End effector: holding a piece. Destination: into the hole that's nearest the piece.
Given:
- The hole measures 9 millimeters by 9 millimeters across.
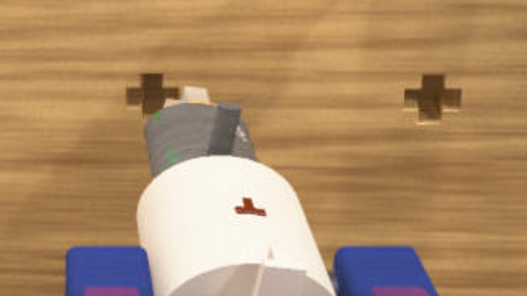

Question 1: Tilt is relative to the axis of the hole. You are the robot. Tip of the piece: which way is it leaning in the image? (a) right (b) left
b

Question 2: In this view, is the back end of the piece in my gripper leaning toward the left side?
No

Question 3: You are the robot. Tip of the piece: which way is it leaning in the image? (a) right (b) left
b

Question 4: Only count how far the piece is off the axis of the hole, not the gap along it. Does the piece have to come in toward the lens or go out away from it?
out

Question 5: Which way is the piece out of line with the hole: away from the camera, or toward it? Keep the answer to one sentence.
It is out of line toward the camera.

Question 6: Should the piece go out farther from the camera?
Yes

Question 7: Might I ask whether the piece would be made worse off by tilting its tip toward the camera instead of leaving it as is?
No

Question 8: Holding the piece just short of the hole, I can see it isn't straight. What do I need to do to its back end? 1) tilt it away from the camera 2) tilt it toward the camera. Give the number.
1

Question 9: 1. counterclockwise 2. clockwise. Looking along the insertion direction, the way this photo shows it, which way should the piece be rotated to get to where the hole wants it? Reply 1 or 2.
1

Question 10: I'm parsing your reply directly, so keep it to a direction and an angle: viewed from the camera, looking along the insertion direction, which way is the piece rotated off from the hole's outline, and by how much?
clockwise 11°

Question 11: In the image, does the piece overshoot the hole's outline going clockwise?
Yes.

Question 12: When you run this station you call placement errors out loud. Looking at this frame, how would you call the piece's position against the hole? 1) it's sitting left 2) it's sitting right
2
